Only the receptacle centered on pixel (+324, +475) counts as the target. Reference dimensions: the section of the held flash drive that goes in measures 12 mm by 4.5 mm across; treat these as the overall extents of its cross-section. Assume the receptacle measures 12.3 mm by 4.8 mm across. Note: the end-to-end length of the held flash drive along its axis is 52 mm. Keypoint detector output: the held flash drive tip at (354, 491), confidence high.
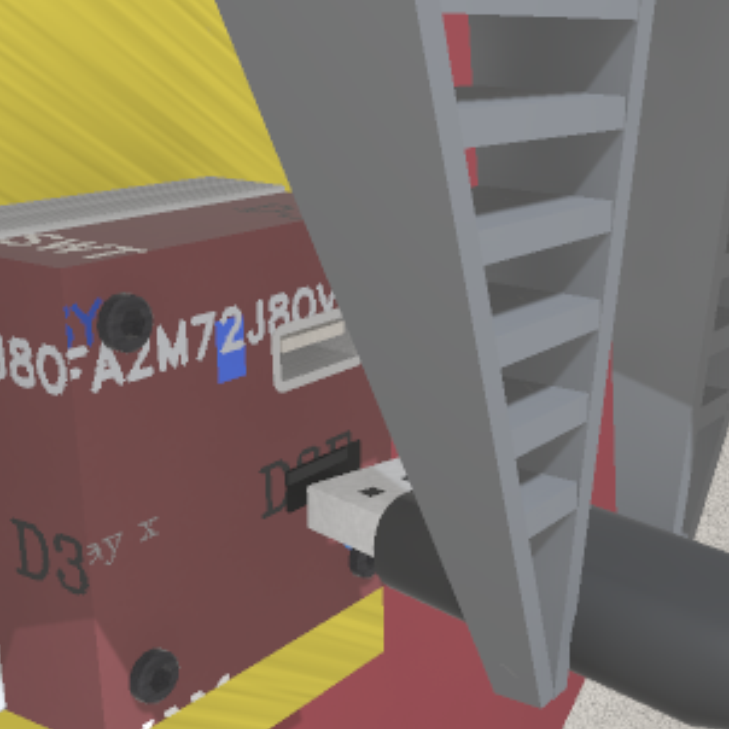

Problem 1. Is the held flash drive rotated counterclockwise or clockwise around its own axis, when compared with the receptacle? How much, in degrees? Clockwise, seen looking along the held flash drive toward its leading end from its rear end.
clockwise, 1°
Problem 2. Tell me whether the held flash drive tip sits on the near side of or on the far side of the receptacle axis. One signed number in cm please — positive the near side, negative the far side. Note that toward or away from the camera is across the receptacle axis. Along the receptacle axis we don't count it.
0.63
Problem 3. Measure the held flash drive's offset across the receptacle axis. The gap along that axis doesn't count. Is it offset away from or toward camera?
Toward
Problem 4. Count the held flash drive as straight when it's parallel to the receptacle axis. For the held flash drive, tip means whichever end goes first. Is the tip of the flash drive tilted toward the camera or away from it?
away
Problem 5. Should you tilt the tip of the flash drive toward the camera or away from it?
toward
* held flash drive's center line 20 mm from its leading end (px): (500, 549)
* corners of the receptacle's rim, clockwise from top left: (284, 471), (360, 438), (361, 478), (286, 514)
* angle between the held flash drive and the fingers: 90°
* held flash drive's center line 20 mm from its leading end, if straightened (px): (526, 536)
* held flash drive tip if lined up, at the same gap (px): (391, 492)
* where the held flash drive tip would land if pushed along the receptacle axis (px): (286, 473)
